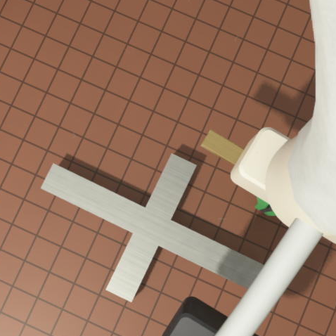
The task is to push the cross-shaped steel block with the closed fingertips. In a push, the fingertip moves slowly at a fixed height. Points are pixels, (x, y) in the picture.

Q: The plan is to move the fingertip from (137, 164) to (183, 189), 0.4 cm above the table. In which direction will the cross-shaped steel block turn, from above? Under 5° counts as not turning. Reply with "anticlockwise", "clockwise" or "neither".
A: clockwise
